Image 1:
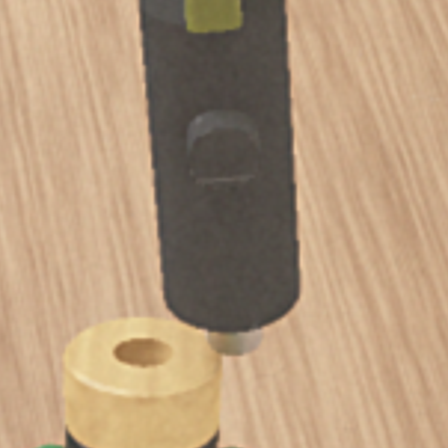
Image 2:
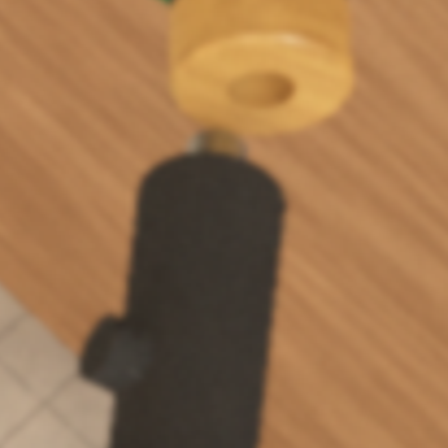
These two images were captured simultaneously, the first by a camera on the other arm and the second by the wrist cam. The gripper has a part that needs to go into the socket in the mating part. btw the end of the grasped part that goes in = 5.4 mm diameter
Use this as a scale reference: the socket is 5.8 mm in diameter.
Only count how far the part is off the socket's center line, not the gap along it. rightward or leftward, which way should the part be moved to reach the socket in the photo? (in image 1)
leftward
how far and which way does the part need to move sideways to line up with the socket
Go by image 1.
8.7 mm left
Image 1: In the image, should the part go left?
Yes
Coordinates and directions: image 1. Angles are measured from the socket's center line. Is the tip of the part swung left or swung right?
It's swung right.
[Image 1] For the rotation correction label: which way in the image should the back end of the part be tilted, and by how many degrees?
Right, 6°
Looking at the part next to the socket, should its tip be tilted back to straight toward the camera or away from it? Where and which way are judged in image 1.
Its tip should be tilted back toward the camera.
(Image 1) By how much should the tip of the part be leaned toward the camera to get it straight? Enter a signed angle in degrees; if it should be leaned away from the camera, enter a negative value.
12°
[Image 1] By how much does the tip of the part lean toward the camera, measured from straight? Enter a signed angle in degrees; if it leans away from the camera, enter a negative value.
-12°
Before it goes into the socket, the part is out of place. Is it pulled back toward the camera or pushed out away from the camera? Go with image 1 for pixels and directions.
Pushed out
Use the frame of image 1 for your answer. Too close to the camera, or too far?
Too far.
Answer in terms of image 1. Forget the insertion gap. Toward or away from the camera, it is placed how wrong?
Too far away from the camera
